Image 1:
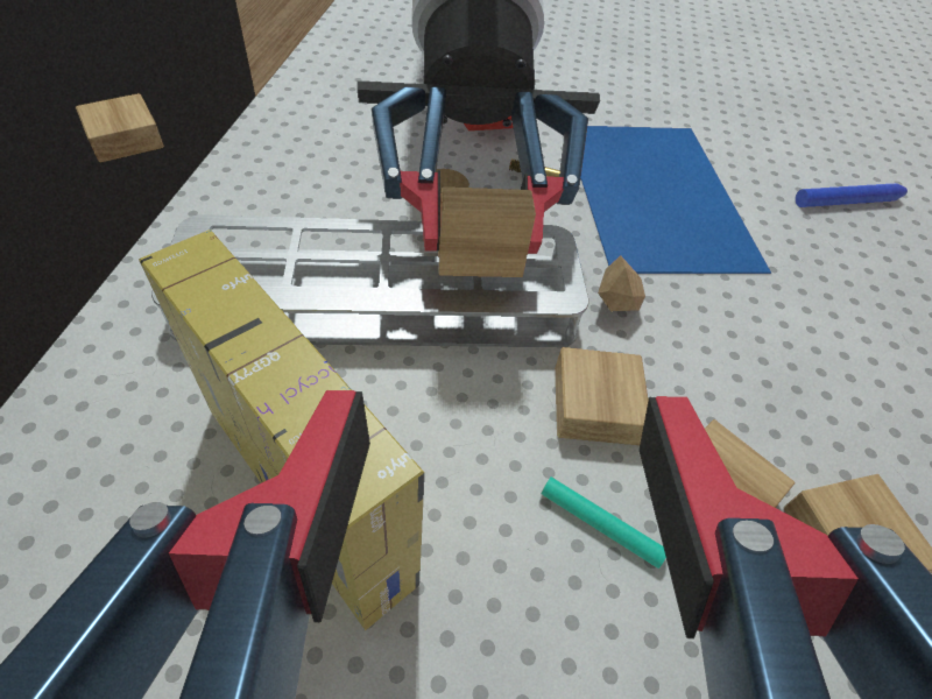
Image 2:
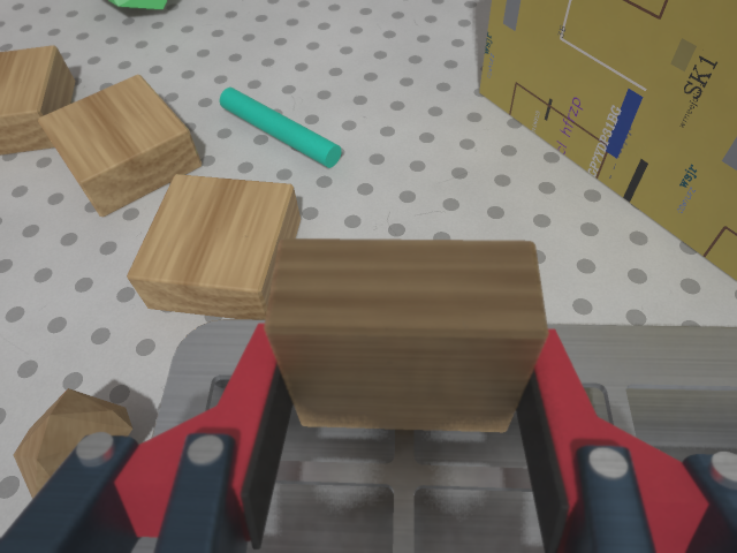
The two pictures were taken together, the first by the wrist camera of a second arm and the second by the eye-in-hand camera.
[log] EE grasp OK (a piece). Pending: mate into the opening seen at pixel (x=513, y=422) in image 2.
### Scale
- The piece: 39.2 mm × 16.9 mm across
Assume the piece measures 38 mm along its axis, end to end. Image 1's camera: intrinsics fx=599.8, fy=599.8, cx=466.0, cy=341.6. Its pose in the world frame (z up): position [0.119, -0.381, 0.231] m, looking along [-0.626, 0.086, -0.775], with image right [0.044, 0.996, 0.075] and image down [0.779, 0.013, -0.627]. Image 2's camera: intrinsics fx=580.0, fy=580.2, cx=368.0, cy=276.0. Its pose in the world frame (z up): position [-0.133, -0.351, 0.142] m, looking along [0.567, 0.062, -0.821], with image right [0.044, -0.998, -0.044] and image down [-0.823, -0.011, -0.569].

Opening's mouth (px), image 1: (430, 275)
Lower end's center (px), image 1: (480, 264)
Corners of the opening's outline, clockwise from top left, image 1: (389, 260), (472, 262), (474, 289), (387, 288)
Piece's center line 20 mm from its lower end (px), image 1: (484, 232)
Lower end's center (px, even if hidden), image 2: (403, 389)
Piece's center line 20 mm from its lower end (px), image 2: (404, 341)
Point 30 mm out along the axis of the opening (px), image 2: (542, 356)
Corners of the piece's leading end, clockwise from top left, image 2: (313, 352), (496, 356), (502, 429), (305, 423)
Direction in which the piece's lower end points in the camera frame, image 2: [0.04, 0.57, 0.82]
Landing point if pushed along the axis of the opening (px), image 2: (403, 408)
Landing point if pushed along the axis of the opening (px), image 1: (478, 279)

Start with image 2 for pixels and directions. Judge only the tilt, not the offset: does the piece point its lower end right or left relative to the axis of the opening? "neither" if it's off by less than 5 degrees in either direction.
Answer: neither

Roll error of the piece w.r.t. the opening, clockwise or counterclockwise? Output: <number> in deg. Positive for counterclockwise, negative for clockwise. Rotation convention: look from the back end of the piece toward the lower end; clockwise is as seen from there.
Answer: 0
